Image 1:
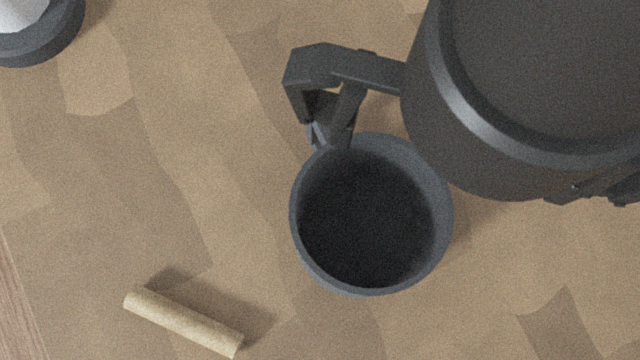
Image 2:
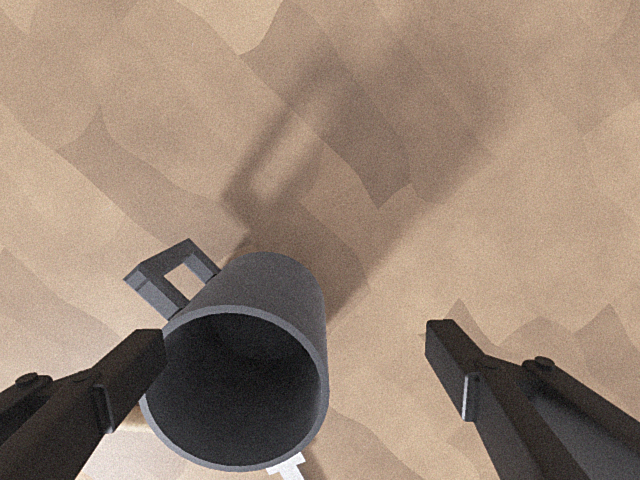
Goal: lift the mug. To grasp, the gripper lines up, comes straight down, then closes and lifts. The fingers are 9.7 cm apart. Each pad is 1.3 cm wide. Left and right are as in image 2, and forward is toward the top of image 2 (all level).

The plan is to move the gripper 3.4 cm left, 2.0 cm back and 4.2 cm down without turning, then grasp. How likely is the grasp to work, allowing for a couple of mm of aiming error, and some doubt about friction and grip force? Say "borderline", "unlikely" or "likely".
likely

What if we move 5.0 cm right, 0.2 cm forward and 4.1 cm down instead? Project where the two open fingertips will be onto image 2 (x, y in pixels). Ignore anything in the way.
(303, 298) and (495, 292)

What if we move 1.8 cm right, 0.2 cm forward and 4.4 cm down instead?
(242, 295) and (430, 289)

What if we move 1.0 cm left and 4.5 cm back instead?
(151, 447) and (391, 439)

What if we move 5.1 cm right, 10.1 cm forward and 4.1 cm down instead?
(303, 85) and (526, 79)

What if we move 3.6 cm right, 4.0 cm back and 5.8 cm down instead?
(281, 353) and (446, 348)

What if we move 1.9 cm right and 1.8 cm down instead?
(230, 324) and (456, 316)

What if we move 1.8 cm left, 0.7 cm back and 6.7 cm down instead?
(190, 294) and (354, 289)
